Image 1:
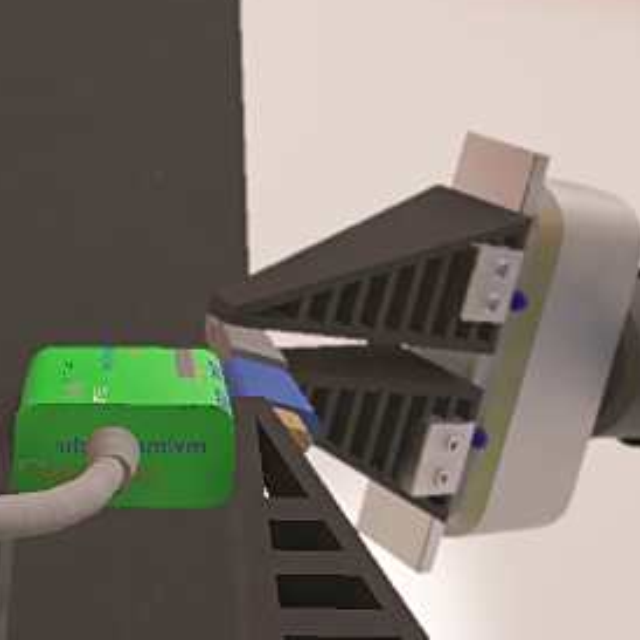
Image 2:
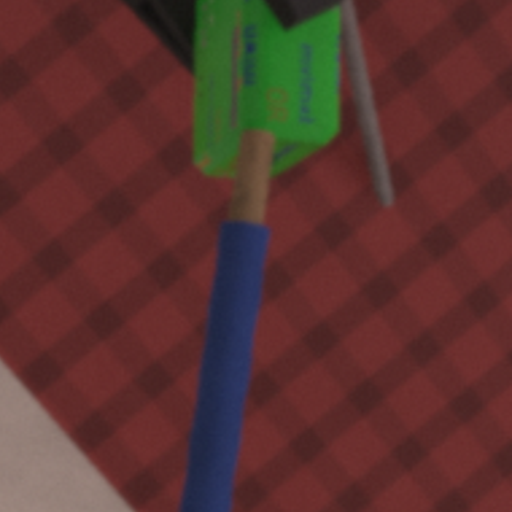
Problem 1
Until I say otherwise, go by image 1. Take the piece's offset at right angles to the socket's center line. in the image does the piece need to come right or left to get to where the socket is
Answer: left
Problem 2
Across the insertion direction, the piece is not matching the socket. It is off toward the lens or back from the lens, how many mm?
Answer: Back from the lens, 12.4 mm.
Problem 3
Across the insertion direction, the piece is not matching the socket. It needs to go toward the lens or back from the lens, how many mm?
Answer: Toward the lens, 12.4 mm.
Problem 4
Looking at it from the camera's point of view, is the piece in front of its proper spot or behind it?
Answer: behind
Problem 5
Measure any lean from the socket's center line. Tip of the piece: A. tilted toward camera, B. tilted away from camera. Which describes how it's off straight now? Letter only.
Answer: A
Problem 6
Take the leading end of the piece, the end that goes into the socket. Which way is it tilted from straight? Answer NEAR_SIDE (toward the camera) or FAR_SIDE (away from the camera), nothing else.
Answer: NEAR_SIDE
